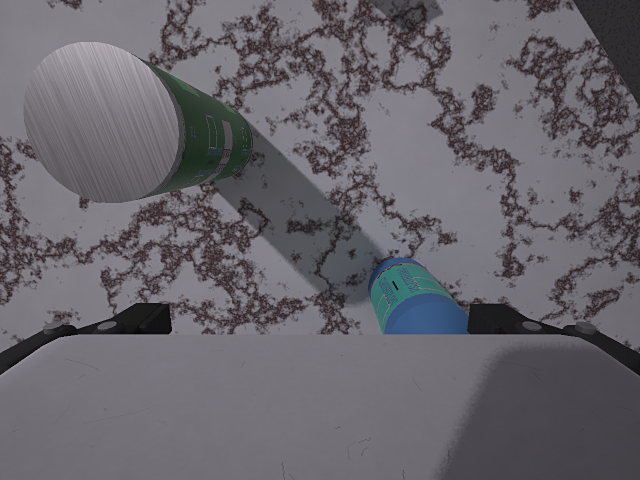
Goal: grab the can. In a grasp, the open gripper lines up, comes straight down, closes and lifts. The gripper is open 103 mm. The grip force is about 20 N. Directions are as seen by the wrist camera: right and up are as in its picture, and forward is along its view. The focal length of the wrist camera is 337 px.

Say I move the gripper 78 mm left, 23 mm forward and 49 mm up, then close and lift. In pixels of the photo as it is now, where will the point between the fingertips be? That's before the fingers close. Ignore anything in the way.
(131, 185)

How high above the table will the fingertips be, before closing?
115 mm

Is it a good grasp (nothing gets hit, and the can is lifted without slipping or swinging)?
No

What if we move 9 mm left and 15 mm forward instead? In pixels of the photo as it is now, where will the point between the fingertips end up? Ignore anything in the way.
(296, 308)

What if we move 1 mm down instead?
(319, 319)
